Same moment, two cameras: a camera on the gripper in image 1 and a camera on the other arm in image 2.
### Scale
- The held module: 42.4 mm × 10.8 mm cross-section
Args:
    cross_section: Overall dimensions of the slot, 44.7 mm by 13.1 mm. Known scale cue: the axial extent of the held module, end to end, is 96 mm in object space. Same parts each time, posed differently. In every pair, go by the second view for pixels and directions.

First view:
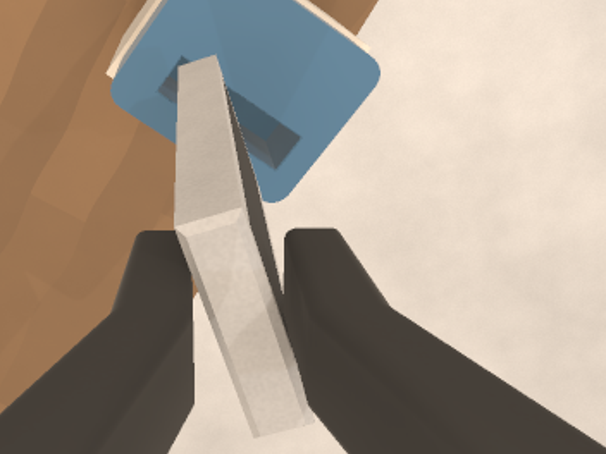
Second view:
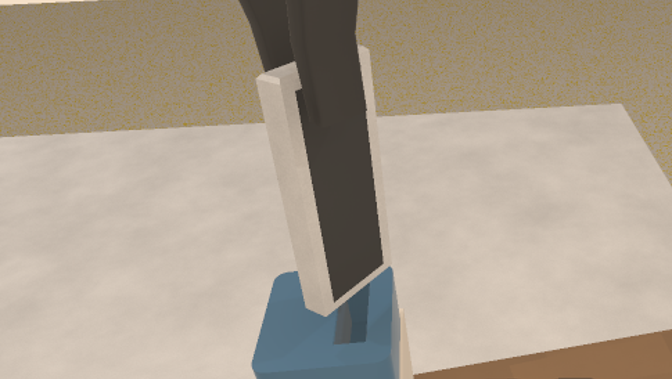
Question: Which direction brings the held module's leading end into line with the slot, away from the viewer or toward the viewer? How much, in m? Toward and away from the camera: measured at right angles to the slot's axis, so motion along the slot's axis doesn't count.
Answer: away, 0.0036 m
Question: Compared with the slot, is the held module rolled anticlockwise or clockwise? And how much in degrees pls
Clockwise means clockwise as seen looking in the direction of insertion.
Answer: clockwise, 37 degrees
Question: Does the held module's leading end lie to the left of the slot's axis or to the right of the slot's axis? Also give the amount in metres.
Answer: right, 0.0010 m
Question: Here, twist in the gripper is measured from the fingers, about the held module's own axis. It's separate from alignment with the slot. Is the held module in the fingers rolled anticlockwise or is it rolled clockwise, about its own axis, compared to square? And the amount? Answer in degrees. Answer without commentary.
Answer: anticlockwise, 17 degrees
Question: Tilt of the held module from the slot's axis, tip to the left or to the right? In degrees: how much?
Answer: left, 2 degrees
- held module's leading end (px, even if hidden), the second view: (351, 287)
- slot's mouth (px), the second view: (353, 307)
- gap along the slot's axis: 0.0139 m

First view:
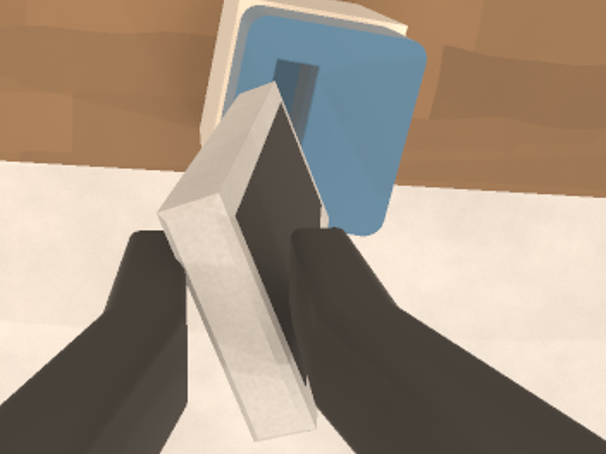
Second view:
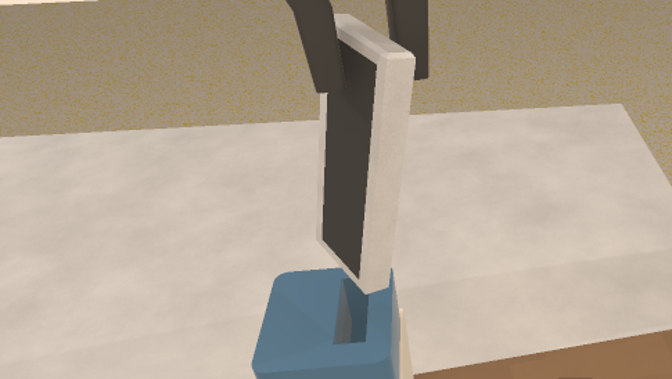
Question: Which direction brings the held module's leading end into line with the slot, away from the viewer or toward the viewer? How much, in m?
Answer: toward, 0.0004 m
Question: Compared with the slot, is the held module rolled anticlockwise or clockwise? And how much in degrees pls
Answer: anticlockwise, 33 degrees
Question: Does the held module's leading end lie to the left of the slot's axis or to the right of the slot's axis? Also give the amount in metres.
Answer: right, 0.0027 m
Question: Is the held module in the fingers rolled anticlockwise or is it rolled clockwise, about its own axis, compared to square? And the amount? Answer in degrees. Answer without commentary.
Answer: anticlockwise, 22 degrees
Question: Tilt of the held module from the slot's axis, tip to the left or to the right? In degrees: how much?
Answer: left, 12 degrees
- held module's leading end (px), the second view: (350, 265)
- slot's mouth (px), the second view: (353, 307)
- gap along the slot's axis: 0.0225 m

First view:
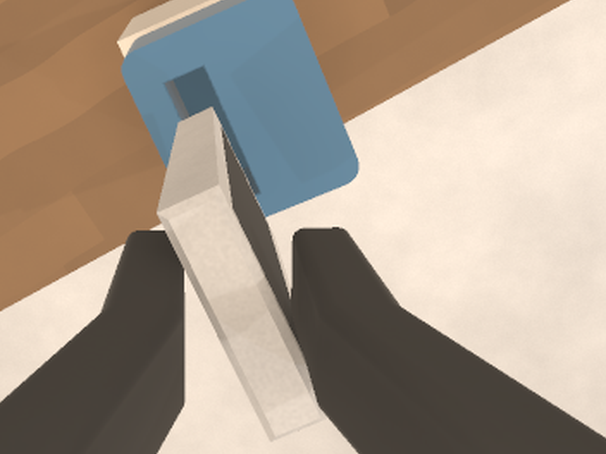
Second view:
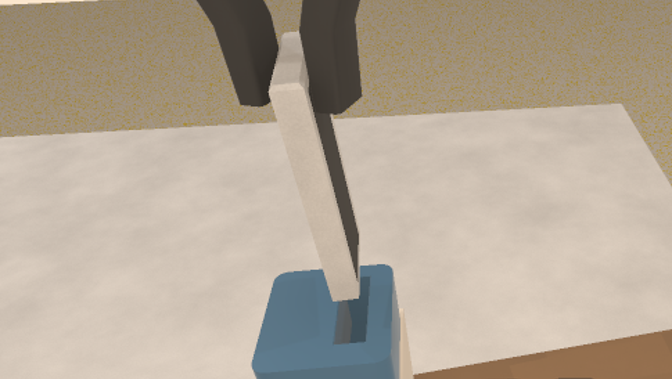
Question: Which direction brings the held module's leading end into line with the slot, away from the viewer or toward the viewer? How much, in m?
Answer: toward, 0.0079 m
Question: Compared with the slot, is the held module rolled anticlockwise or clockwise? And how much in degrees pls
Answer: anticlockwise, 2 degrees
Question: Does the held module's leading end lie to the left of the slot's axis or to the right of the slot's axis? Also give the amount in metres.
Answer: right, 0.0013 m
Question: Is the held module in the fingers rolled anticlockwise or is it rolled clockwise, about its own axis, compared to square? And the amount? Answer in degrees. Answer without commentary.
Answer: anticlockwise, 24 degrees
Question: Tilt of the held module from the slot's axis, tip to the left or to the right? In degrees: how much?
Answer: right, 2 degrees
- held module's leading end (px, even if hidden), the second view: (347, 267)
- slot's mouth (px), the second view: (353, 307)
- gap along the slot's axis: 0.0163 m

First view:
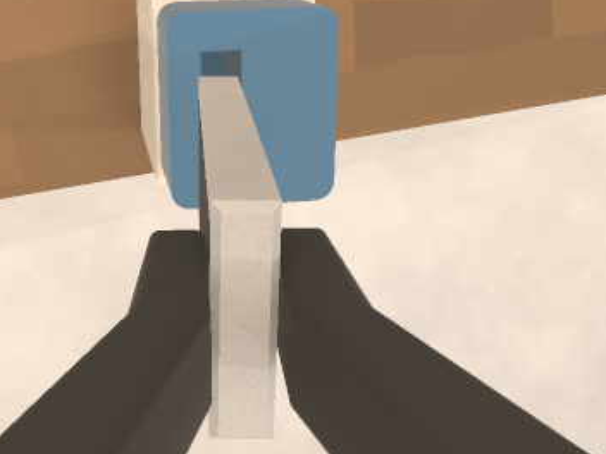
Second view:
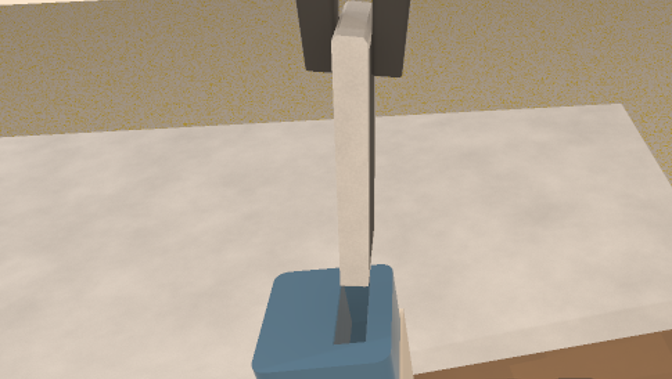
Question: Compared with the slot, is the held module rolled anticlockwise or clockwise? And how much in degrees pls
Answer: clockwise, 1 degree
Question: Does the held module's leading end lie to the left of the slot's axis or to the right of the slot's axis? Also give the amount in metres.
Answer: right, 0.0066 m
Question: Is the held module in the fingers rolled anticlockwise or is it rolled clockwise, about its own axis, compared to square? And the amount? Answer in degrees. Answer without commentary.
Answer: clockwise, 1 degree
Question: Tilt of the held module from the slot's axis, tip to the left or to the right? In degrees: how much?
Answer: left, 8 degrees
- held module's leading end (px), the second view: (358, 256)
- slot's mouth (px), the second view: (353, 307)
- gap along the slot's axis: 0.0266 m

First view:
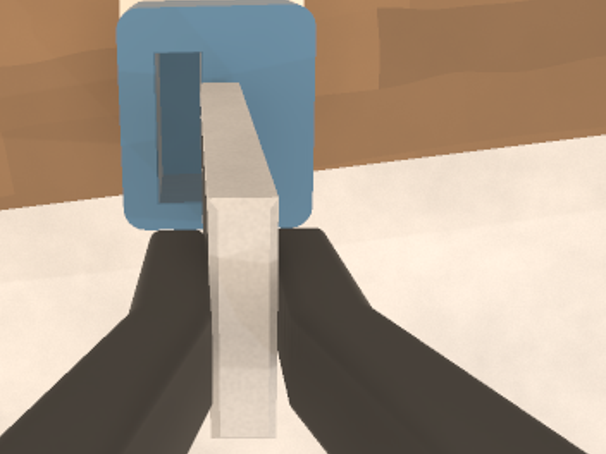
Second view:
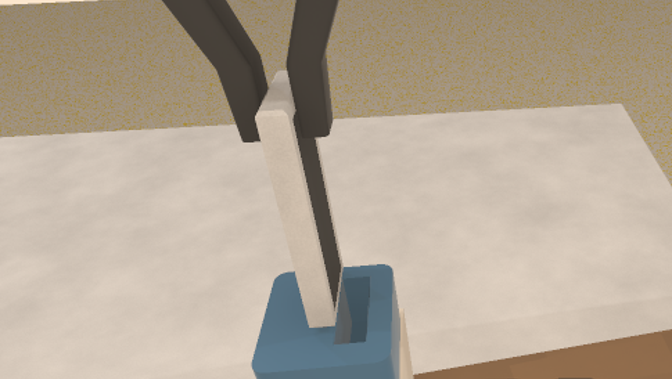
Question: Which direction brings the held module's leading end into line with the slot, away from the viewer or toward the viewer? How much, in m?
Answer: toward, 0.0093 m
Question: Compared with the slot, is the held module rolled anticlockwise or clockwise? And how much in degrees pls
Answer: 0 degrees
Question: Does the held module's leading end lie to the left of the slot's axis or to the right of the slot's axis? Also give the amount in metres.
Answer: left, 0.0098 m
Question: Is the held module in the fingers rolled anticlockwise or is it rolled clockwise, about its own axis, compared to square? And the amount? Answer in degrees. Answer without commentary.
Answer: 0 degrees
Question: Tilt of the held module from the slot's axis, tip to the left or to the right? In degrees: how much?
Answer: left, 1 degree
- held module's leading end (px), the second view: (327, 297)
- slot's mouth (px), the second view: (353, 307)
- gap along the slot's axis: 0.0011 m

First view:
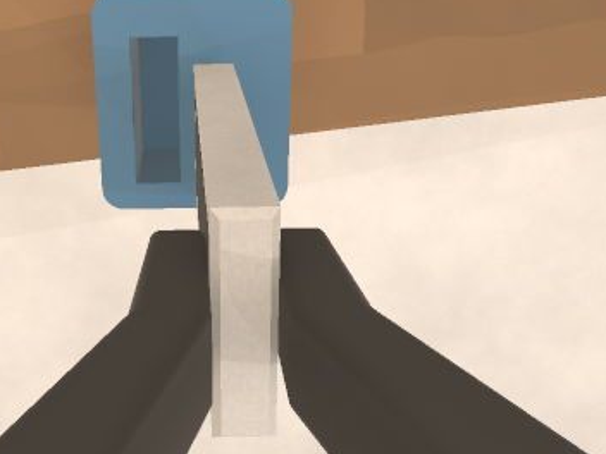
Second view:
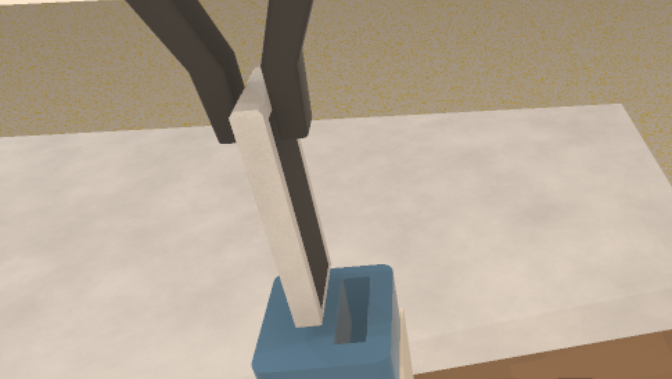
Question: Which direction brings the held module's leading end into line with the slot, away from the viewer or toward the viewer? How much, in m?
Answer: toward, 0.0092 m
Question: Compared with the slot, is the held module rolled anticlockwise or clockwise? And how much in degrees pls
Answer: 0 degrees
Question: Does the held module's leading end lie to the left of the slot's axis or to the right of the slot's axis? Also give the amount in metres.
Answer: left, 0.0148 m
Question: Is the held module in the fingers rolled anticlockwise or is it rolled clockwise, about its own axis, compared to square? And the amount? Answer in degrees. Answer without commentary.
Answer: 0 degrees
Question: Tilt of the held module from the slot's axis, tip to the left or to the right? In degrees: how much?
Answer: right, 1 degree
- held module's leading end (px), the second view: (315, 295)
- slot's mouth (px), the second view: (353, 307)
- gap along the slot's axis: 0.0039 m
